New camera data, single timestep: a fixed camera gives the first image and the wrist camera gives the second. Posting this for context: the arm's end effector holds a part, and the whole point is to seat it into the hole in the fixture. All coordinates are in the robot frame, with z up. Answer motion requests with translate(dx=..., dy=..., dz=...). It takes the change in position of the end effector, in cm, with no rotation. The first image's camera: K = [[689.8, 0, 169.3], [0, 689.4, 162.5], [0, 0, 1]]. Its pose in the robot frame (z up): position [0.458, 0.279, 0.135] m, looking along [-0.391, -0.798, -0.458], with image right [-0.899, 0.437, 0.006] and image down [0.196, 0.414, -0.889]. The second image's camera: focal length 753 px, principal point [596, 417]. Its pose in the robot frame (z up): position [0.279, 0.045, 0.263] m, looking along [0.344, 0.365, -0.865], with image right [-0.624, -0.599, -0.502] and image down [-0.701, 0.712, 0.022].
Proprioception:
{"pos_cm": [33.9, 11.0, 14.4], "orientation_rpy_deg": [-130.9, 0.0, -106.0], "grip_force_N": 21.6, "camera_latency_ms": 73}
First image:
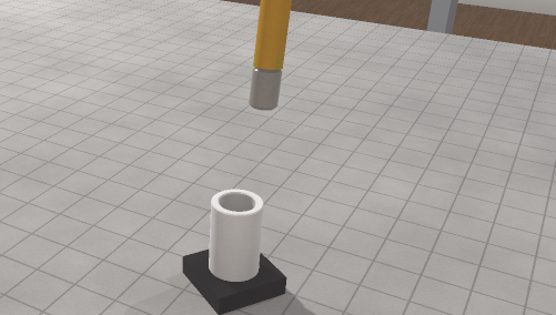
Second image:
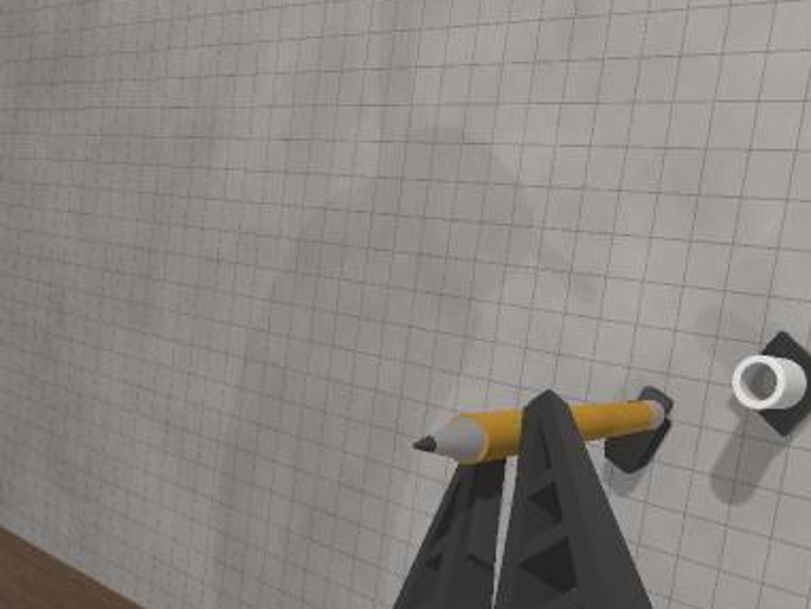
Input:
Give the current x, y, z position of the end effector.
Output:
[33.9, 11.0, 14.4]
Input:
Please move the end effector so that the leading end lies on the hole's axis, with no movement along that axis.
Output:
translate(dx=-0.6, dy=-2.0, dz=0.0)
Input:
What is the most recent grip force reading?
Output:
21.6 N
